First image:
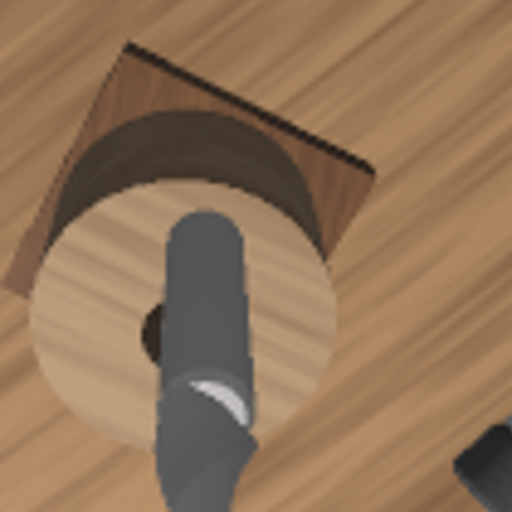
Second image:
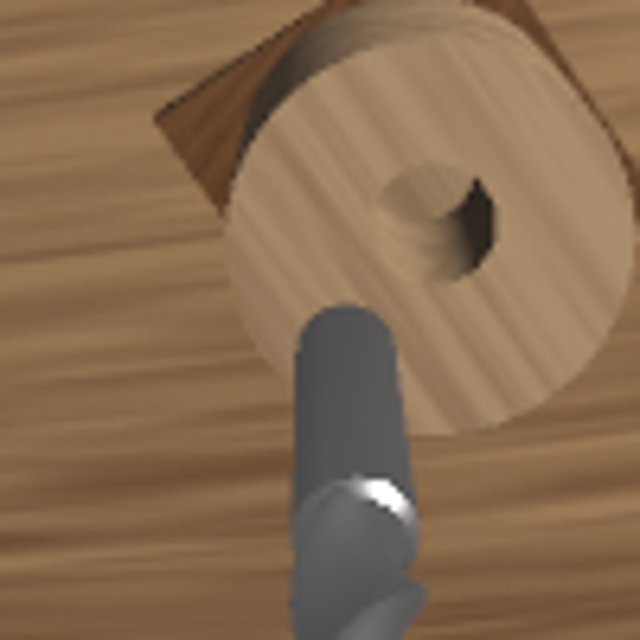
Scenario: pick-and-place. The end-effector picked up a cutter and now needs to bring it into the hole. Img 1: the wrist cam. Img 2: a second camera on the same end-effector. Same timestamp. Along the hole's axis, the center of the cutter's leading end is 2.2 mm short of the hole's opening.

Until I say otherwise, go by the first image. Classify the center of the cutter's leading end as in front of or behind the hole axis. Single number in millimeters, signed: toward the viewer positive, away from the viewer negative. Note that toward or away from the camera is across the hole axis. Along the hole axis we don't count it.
+11.8
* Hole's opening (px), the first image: x=188, y=335
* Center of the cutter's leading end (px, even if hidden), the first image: x=205, y=242
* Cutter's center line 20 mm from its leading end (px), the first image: x=205, y=323
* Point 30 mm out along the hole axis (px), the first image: x=185, y=479
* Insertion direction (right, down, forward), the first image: [0.02, -0.23, 0.97]
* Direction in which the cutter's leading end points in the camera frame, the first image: [0.02, -0.23, 0.97]
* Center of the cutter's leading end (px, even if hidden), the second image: x=345, y=348
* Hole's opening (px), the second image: x=434, y=224
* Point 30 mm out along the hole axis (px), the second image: x=464, y=341
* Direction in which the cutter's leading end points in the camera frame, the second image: [0.00, -0.13, 0.99]
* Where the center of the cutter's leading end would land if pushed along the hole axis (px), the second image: x=345, y=340
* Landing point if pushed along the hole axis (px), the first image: x=205, y=235
